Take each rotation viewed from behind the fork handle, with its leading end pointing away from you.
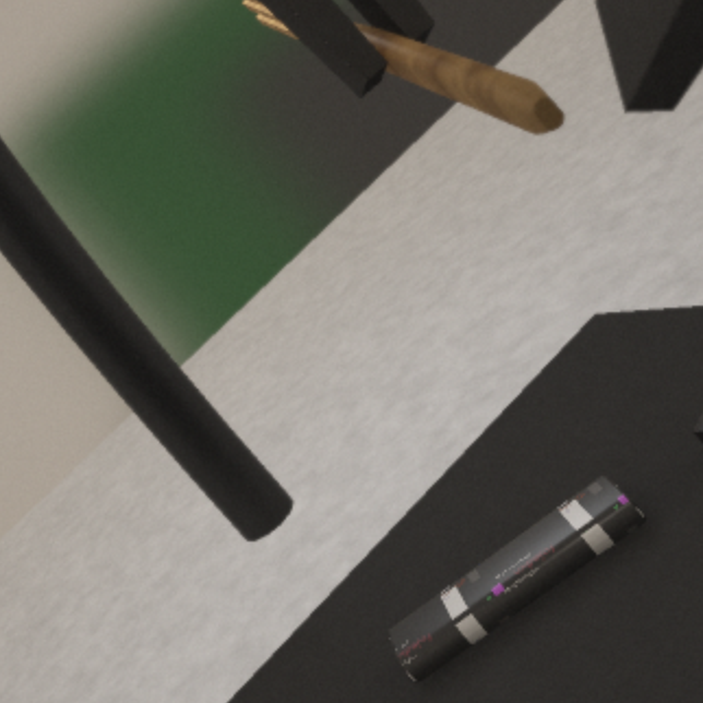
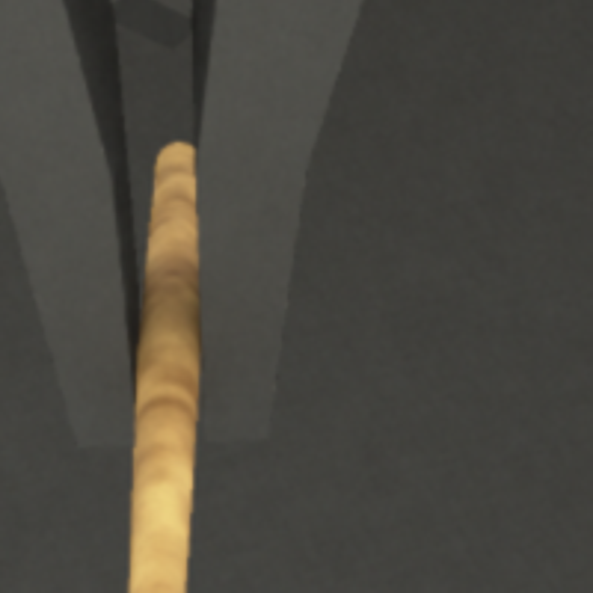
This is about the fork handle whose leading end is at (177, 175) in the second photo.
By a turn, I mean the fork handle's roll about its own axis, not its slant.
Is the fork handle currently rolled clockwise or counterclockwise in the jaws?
Clockwise
